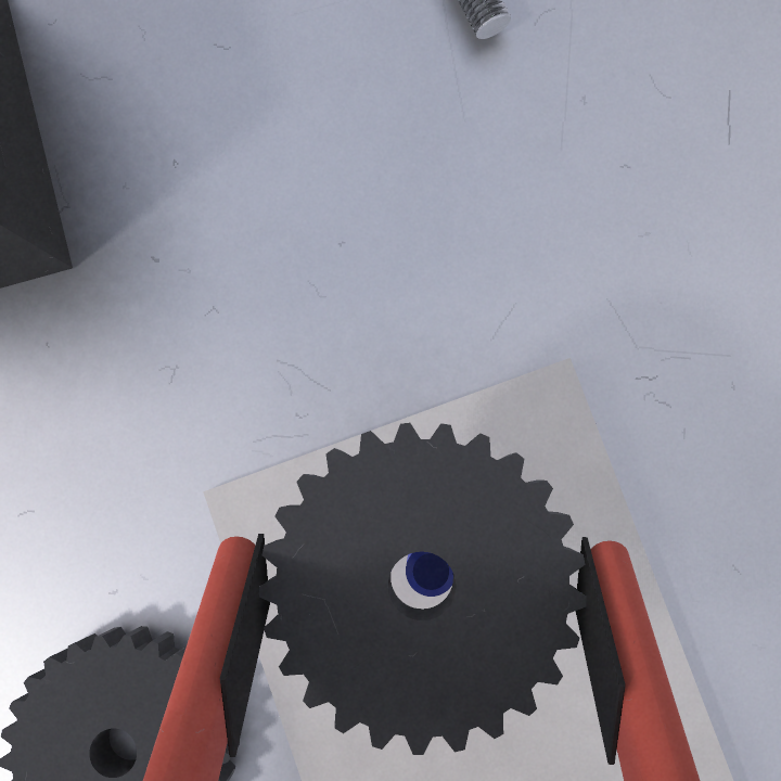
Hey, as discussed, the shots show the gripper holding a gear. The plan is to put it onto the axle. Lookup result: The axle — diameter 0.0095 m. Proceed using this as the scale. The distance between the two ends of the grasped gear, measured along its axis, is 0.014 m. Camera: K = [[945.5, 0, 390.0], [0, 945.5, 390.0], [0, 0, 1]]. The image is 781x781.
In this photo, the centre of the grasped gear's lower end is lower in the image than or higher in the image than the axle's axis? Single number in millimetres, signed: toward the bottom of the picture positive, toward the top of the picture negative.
0.2

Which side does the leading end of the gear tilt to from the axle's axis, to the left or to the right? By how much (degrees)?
0°

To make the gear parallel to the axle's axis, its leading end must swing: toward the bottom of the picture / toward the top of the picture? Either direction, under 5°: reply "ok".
ok
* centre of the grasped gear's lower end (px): (422, 577)
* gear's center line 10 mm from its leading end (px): (421, 583)
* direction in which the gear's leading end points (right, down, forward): [0.03, 0.09, 1.00]
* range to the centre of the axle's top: 17.8 cm
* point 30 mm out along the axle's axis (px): (432, 590)

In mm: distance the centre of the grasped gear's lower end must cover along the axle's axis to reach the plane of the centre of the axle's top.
Can't tell exactly from nearly end-on: probably 5 to 24 mm. A side view would help.
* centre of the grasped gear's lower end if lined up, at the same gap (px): (431, 575)
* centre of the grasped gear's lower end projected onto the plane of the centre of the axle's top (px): (422, 572)
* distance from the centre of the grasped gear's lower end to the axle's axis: 1.7 mm
